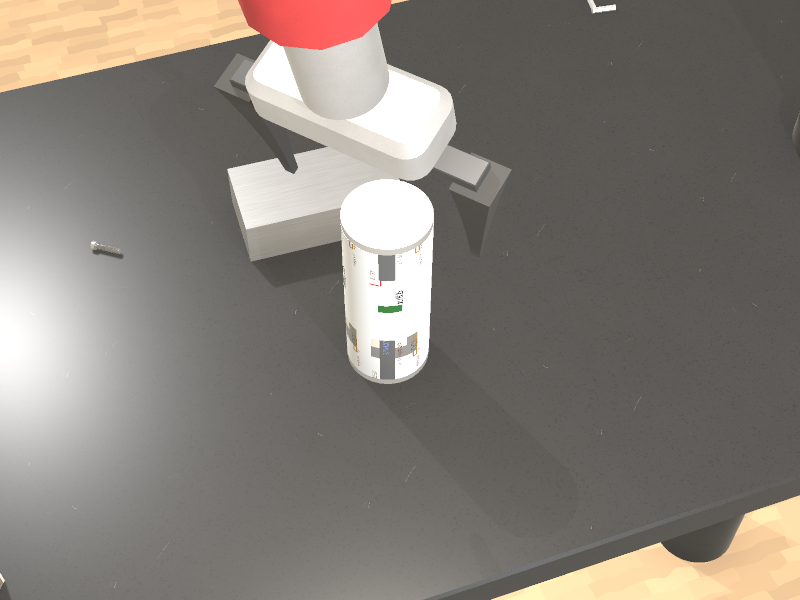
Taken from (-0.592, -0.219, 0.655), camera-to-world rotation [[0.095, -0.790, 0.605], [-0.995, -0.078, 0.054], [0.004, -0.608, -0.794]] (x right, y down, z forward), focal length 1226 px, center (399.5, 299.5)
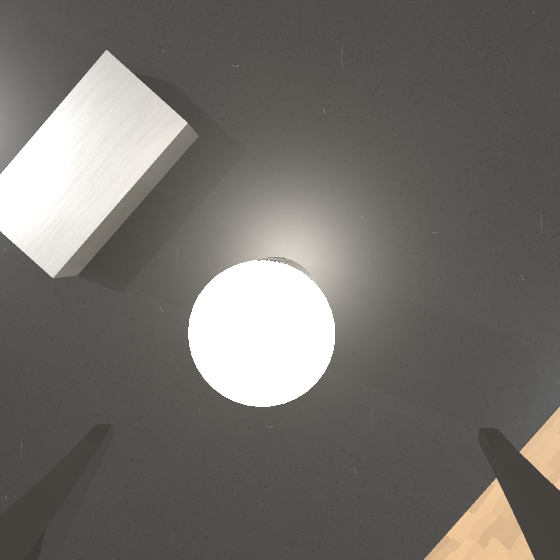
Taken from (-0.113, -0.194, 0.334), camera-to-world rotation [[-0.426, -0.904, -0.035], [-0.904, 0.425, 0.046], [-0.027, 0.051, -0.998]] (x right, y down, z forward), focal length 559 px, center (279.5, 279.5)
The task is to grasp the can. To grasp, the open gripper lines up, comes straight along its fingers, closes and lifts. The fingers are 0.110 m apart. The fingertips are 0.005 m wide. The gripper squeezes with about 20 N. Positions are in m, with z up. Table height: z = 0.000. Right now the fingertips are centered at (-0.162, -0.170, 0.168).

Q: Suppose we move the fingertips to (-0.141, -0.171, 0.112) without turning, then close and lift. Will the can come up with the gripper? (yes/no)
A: yes

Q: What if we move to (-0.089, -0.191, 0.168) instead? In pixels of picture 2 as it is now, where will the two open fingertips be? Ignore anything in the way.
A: (70, 181) and (441, 181)

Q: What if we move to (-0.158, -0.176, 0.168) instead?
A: (123, 412) and (490, 416)

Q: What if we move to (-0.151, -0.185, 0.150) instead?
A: (154, 366) and (487, 368)

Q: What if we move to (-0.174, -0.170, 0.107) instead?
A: (174, 409) and (442, 411)

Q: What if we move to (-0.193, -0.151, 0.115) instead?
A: (146, 477) and (422, 481)

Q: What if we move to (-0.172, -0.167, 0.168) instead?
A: (119, 465) and (483, 469)
